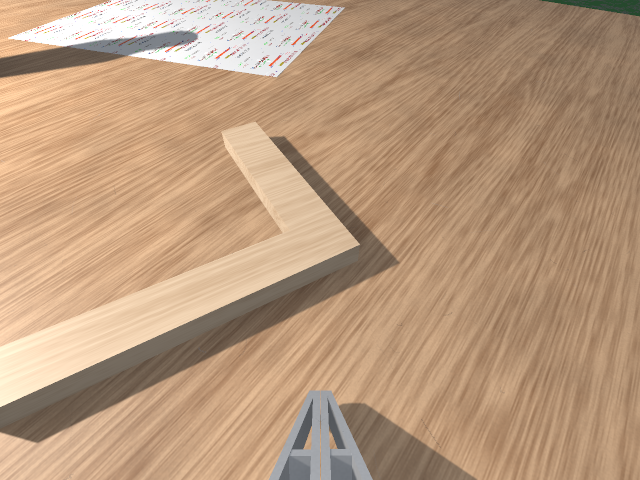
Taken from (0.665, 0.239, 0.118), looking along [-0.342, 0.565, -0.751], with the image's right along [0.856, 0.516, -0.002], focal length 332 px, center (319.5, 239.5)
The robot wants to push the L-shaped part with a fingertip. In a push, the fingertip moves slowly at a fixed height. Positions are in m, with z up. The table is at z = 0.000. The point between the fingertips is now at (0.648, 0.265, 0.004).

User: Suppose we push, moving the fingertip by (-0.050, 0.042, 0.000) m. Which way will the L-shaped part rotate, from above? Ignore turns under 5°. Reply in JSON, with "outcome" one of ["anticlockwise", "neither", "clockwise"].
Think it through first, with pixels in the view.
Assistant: The push goes from (320, 402) to (273, 251).
In the view, it goes mostly up.
The center of mass is at (232, 239).
The push's line passes right of the center of mass.
Pushing up, right of the center of mass, turns it counterclockwise.
Answer: {"outcome": "anticlockwise"}

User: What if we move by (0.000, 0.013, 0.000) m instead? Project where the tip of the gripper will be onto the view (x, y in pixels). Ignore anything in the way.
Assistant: (340, 366)
